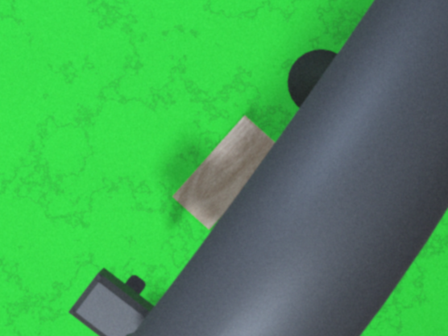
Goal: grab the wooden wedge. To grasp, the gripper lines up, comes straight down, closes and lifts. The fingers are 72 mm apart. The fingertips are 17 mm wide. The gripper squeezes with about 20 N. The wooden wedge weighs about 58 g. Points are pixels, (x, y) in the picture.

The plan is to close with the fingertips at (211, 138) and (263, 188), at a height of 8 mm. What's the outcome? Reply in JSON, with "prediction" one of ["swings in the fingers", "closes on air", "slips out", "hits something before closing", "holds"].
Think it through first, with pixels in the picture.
Way in: clear.
The fingers overlap it by 17 mm from their tips.
Width at the pads: 49 mm
Once gripped, the pads press on it head-on.
Weight: about 58 g
Center of mass: (236, 162), 0 mm horizontally from the middle of where it's gripped
The pads can hold that.
Answer: {"prediction": "holds"}
